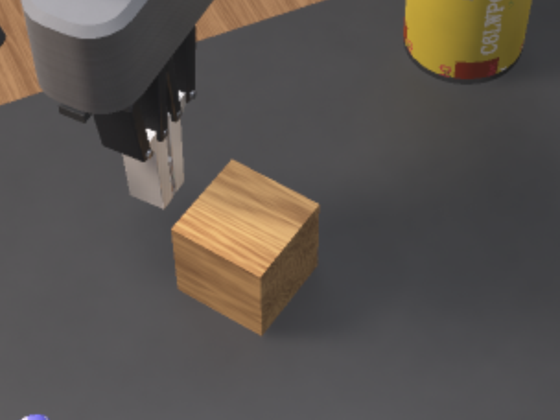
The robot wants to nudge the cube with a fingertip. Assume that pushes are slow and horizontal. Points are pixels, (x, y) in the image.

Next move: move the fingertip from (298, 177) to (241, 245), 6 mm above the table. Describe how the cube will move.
It slides, and turns counterclockwise by about 15° (seen from above).
